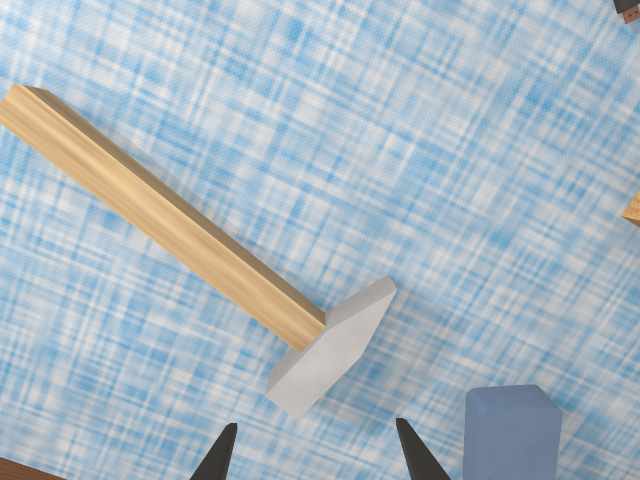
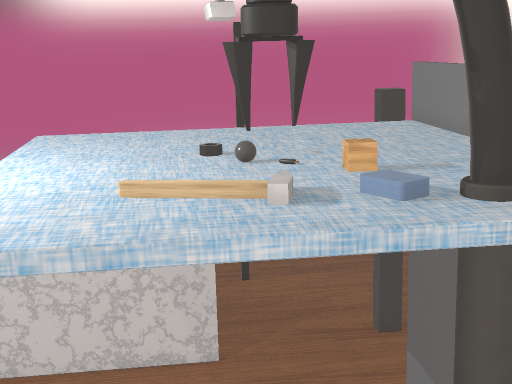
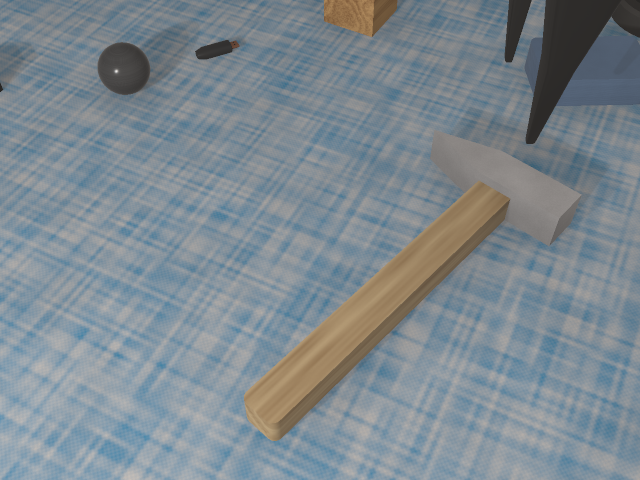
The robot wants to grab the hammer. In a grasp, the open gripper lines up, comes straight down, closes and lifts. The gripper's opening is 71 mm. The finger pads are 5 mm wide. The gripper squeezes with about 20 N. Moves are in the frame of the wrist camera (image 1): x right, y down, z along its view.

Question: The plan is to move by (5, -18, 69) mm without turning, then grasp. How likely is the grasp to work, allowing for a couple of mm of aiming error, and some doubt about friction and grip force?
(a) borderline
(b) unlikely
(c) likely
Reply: a

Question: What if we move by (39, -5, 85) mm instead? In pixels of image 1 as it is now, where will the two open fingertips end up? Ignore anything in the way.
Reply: (322, 357) and (428, 354)

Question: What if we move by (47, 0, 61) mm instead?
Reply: (337, 377) and (453, 374)

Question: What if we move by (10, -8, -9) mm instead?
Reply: (257, 418) and (424, 414)

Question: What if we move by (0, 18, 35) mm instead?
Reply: (251, 427) and (383, 423)

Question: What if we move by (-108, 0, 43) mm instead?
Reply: (60, 388) and (188, 385)
